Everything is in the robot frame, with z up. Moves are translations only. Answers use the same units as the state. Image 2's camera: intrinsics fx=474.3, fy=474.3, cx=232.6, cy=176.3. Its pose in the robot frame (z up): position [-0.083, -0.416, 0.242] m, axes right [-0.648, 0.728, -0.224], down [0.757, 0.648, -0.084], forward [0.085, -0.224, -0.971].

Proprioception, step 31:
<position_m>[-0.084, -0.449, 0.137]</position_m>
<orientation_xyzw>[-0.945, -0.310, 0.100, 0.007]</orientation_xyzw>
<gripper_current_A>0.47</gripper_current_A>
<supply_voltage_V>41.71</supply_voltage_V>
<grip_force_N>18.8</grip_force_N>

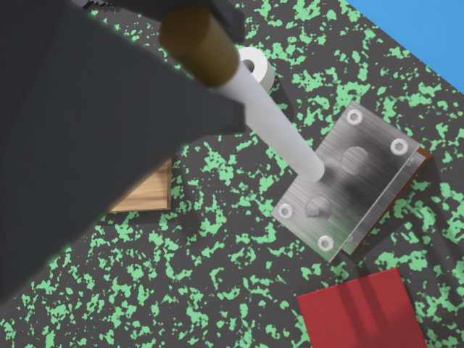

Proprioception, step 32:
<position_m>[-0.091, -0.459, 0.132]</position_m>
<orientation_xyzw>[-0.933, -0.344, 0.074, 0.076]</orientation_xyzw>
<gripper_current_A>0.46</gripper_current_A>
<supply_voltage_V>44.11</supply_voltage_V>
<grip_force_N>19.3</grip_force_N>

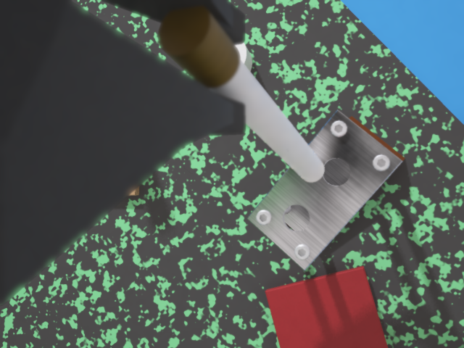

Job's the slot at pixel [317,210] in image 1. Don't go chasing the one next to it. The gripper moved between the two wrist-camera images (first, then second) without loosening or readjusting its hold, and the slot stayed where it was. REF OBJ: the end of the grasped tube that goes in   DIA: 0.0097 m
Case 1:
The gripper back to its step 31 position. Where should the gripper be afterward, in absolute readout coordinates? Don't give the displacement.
[-0.084, -0.449, 0.137]
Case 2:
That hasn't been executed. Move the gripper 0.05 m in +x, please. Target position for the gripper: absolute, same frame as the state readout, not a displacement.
[-0.041, -0.459, 0.132]
